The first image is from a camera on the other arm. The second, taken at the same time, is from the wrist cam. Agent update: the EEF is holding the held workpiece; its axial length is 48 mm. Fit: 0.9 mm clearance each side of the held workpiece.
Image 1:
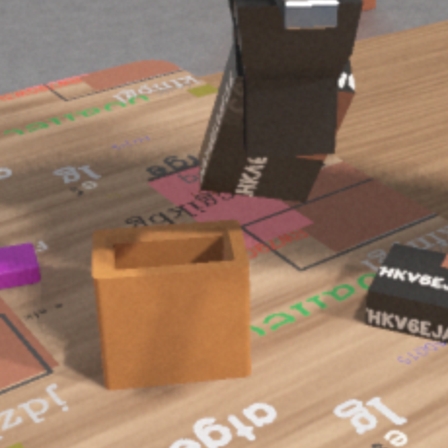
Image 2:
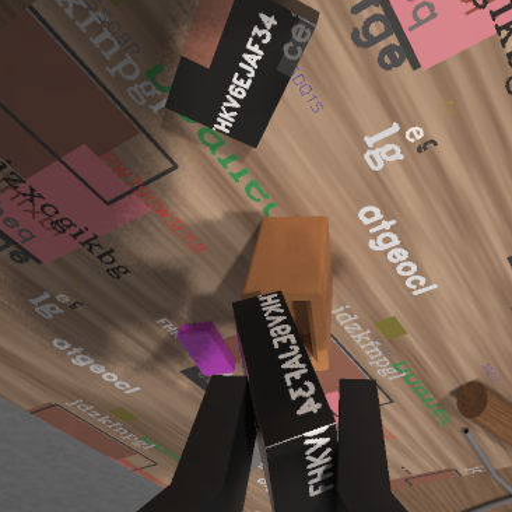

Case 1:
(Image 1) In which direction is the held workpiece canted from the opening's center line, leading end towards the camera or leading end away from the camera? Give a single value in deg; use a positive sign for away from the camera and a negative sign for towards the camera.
22
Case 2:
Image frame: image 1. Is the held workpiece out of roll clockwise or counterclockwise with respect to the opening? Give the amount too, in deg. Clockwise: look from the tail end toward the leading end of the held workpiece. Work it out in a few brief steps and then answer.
Across its leading end, its midline runs from (199, 171) to (303, 184)
Matched to the opening, that would run from (199, 173) to (303, 182)
So it's rolled about 2° clockwise
=> Clockwise, 2°
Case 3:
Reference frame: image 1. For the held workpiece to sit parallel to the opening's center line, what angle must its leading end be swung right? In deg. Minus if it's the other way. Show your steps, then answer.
Leading end at (252, 178)
10 mm back along its center line: (260, 156)
If it were straight, that would be at (251, 148)
The difference has a component of 7.6 px right
At about 3.36 px/mm, that's 7.6 / 3.36 = 2.3 mm
Its tail end leans asin(2.3 / 10) = 13° that way, so its leading end points left
=> 13
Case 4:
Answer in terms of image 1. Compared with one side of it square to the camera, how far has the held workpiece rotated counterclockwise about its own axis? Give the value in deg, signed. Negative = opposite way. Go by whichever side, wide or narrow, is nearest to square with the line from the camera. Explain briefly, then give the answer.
Across its leading end, its midline runs from (199, 171) to (303, 184)
Square to the camera, that would run from (201, 159) to (302, 197)
So it's rolled about 19° counterclockwise
=> 19
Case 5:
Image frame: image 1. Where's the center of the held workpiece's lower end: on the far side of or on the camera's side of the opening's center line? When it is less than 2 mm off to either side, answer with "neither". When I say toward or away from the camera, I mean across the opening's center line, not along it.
Far side
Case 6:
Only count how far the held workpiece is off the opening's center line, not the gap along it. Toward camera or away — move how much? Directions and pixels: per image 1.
4.5 mm toward the camera.
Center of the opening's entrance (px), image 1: (169, 247)
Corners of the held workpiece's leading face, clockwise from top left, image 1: (198, 153), (301, 166), (305, 202), (199, 190)
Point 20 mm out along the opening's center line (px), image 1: (166, 191)
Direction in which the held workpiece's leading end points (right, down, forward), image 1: [-0.26, 0.60, 0.76]
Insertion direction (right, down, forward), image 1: [0.00, 0.86, 0.51]
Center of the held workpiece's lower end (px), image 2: (262, 339)
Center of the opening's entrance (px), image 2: (288, 334)
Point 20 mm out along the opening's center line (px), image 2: (280, 384)
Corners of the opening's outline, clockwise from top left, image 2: (260, 304), (305, 304), (313, 361), (272, 361)
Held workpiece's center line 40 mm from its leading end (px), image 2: (297, 456)
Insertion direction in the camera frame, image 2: [0.04, -0.57, 0.82]
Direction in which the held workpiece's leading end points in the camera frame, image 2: [-0.34, -0.34, 0.87]
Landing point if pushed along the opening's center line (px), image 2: (273, 287)
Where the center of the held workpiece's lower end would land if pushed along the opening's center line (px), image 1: (252, 237)
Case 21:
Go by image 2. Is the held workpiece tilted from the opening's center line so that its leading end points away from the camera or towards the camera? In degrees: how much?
Away, 17°
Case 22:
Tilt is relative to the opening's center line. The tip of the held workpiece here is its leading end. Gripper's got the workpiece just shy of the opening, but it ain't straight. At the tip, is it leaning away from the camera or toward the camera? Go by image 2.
Away
